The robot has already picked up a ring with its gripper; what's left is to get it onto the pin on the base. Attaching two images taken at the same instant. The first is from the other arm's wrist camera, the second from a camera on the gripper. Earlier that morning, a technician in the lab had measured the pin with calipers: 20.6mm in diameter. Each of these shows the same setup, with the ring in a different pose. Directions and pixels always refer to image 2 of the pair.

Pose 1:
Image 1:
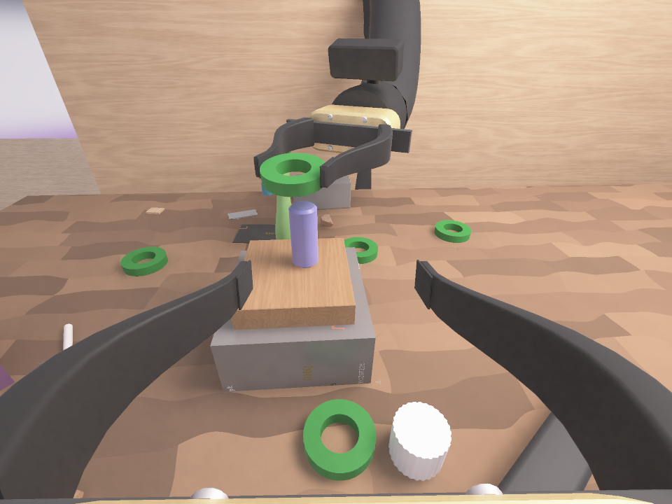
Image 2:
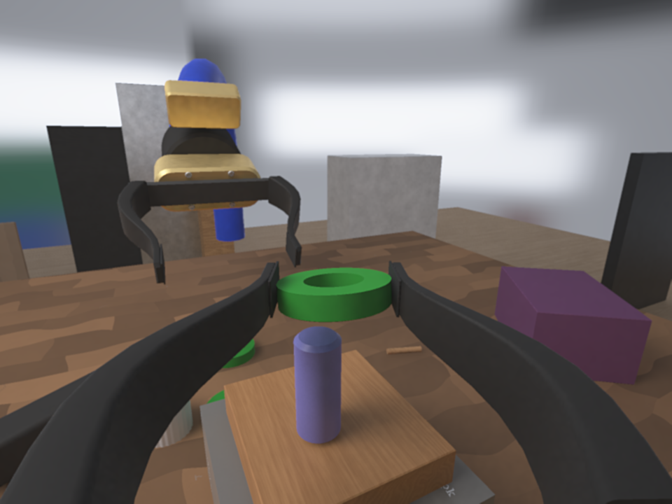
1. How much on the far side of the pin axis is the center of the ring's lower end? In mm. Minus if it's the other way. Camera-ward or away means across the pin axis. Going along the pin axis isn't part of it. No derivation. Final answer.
-4
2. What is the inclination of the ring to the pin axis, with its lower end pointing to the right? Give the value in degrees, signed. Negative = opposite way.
3
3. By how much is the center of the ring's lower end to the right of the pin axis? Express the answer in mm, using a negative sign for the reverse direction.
7
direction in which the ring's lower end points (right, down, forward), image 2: [0.05, 0.99, 0.16]
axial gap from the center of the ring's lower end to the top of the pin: 17 mm

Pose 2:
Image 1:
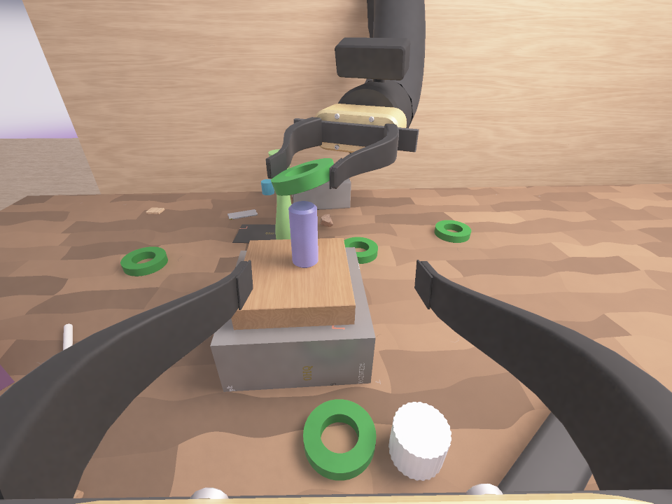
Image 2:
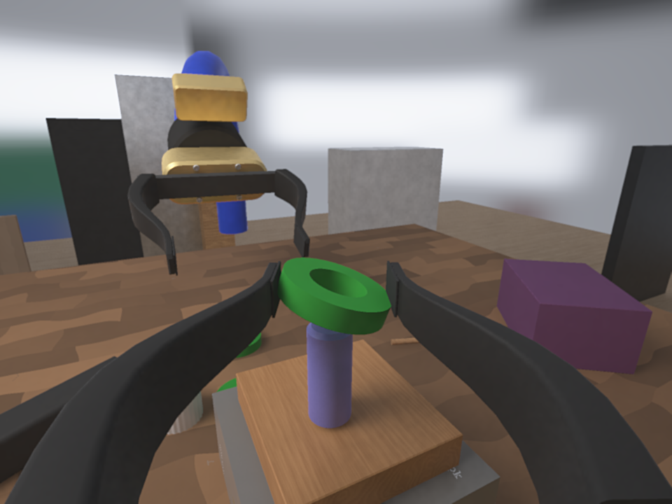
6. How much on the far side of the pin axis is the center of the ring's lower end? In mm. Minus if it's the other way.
-8
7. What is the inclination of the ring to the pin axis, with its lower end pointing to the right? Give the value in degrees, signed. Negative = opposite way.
-18
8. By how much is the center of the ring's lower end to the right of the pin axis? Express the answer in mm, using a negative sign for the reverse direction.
0
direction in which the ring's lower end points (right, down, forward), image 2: [-0.32, 0.91, 0.27]
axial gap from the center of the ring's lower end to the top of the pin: 14 mm
